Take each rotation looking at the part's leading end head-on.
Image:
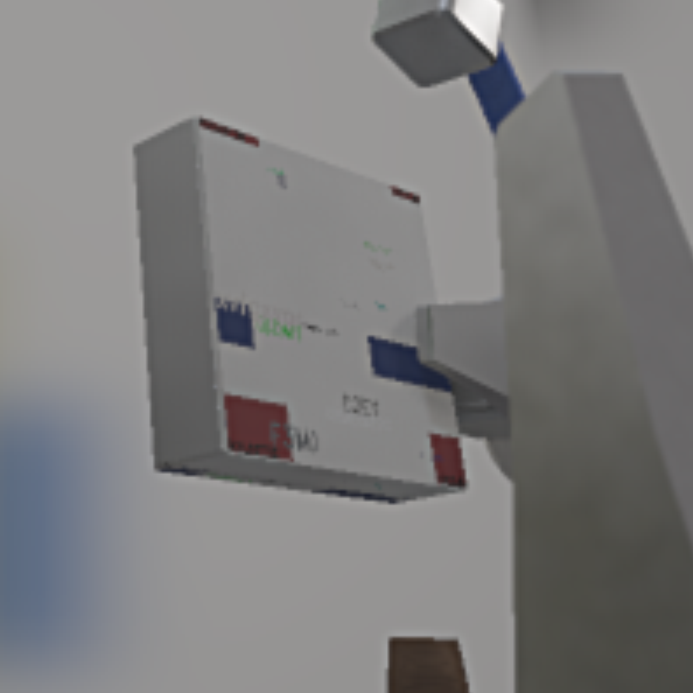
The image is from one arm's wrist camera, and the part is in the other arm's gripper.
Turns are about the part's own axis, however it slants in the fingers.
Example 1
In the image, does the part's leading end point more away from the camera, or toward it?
toward
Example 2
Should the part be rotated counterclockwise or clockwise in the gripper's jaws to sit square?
clockwise
